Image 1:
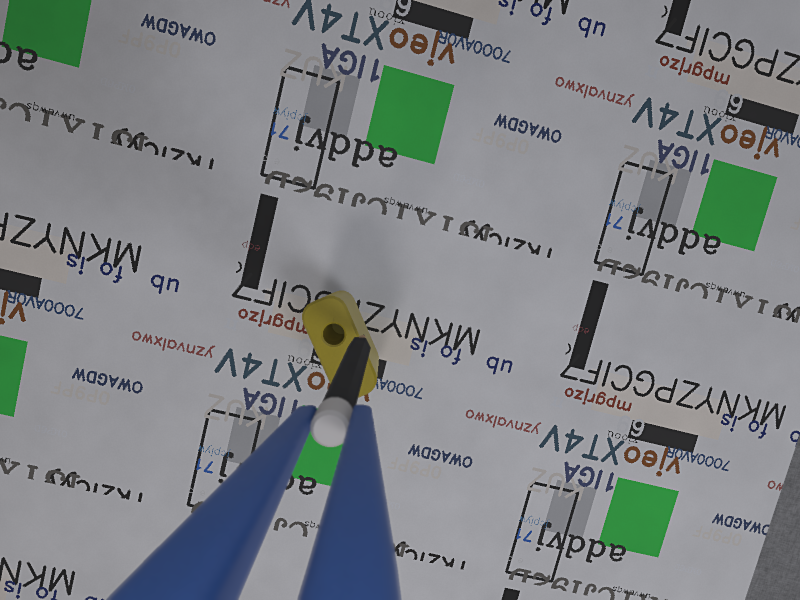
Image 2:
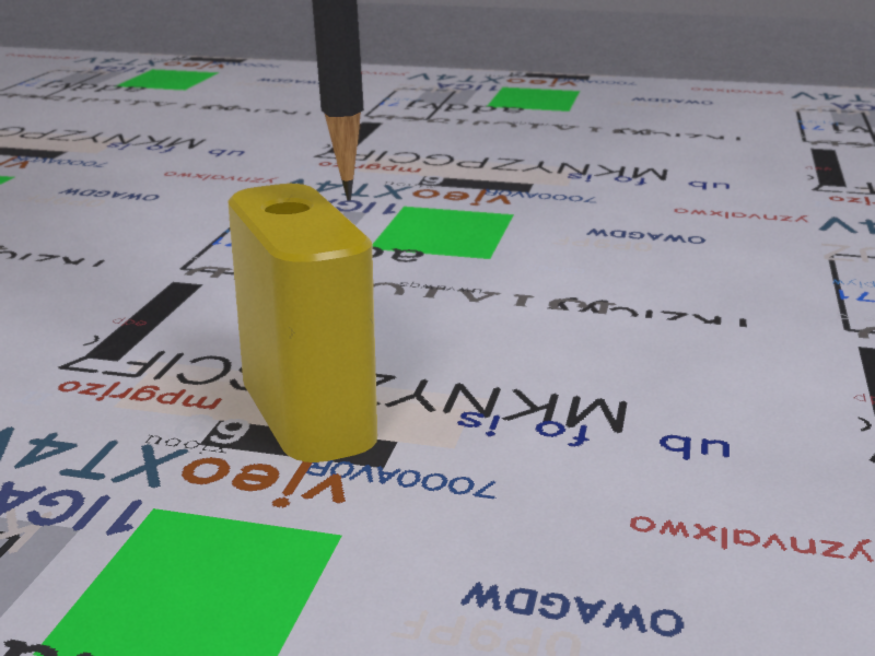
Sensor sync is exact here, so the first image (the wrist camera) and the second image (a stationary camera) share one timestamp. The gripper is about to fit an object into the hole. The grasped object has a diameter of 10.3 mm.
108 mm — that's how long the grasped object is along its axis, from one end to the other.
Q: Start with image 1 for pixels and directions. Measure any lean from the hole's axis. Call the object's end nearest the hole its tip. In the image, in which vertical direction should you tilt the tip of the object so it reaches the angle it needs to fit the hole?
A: Down
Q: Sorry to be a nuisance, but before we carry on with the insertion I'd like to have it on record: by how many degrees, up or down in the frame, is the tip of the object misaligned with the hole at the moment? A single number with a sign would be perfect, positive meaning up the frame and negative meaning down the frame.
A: +4.2°
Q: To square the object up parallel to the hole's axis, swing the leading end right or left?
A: left
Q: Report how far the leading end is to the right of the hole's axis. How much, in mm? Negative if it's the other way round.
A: 15.5
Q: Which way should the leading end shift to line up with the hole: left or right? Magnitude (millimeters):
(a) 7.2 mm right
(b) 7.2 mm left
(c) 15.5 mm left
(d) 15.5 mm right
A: c
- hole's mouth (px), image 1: (333, 334)
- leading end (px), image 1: (363, 335)
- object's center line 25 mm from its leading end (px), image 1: (359, 348)
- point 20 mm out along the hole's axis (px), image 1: (328, 341)
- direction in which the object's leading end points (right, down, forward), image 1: [-0.02, -0.16, 0.99]
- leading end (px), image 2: (349, 200)
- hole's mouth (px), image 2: (287, 205)
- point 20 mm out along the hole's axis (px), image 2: (282, 126)
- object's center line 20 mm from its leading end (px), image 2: (343, 122)
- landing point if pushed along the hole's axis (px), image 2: (349, 205)
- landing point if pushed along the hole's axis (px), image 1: (363, 334)
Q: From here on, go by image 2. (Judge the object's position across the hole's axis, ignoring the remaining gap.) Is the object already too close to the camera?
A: Yes
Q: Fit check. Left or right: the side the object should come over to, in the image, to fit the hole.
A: Left
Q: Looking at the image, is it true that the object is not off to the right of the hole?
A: No
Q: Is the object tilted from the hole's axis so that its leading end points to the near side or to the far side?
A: far side
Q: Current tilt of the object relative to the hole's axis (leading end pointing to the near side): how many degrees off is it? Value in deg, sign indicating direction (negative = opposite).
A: -4.0
